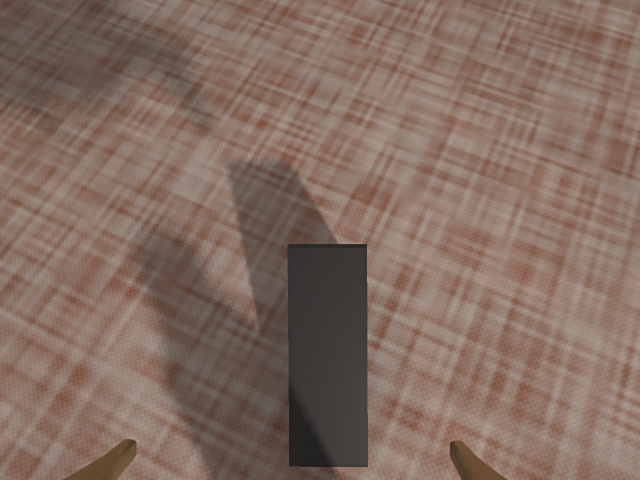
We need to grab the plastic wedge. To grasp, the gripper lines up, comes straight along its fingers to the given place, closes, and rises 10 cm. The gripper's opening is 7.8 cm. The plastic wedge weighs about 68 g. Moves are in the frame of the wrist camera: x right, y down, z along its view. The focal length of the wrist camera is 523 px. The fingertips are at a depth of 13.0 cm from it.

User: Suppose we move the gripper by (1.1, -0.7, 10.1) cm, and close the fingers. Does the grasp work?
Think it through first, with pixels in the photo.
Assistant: Open fingertips: (240, 340) and (417, 340)
Their height above the table: 2.4 cm
Way in: clear.
The fingers overlap it by 0.4 cm from their tips.
Width at the pads: 3.4 cm
Once gripped, the pads press on it head-on.
Weight: about 68 g
Center of mass: (327, 332)
The pads can hold that.
Answer: Yes.

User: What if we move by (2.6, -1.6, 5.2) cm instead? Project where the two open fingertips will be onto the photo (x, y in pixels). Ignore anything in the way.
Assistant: (263, 343) and (488, 343)
